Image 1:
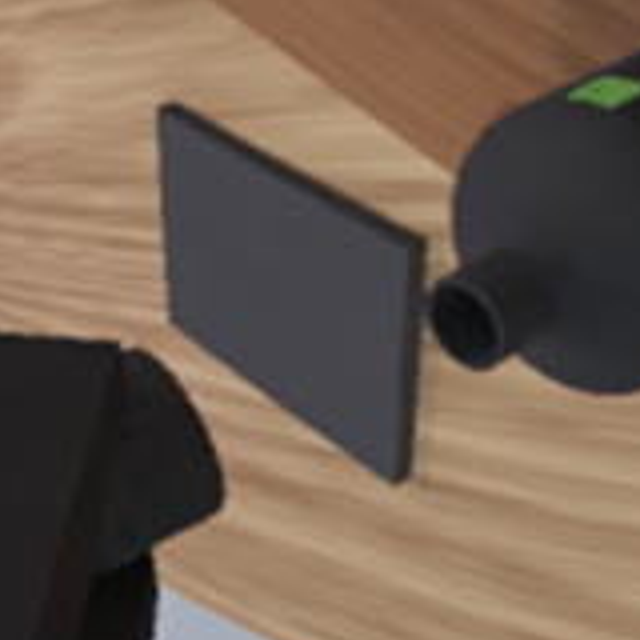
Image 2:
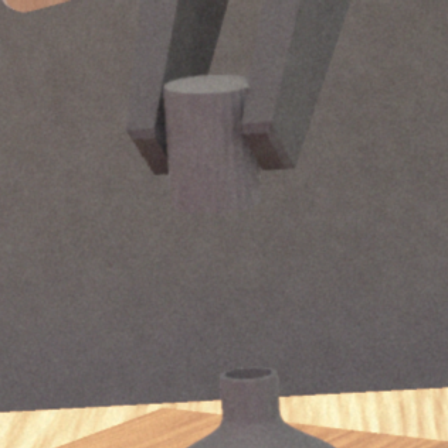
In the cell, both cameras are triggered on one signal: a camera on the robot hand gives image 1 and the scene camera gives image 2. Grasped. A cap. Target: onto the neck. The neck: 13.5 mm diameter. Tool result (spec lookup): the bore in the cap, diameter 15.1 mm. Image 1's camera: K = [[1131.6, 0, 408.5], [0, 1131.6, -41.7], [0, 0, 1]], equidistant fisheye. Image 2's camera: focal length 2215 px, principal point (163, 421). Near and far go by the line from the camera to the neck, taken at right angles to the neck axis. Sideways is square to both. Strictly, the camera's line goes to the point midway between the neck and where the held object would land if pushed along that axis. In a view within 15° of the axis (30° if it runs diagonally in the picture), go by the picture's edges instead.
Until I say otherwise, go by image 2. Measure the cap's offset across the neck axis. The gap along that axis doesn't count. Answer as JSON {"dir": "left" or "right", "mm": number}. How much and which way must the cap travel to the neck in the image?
{"dir": "right", "mm": 4.7}
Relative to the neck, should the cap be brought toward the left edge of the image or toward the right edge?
It should be brought toward the right edge.
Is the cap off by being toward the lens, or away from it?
Toward the lens, 4.0 mm.
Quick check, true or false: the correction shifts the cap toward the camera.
False
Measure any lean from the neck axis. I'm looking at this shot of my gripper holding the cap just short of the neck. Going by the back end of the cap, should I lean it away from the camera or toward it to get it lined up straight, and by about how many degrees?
Away from the camera, 5.6°
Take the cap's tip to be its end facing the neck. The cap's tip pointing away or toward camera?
away
